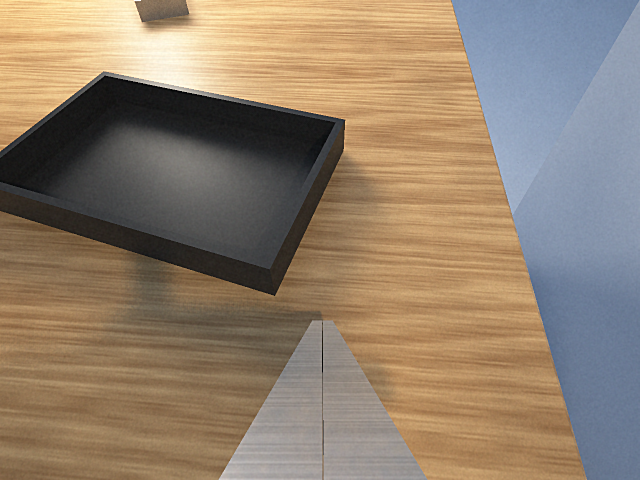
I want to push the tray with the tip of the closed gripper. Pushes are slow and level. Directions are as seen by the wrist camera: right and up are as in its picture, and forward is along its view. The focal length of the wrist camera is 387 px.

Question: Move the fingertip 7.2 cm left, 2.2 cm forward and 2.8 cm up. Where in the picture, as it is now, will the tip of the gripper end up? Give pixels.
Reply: (159, 254)

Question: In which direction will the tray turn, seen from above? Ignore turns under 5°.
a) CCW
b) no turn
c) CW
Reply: b

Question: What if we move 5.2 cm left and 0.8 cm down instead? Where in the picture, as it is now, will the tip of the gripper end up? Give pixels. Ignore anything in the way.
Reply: (186, 348)
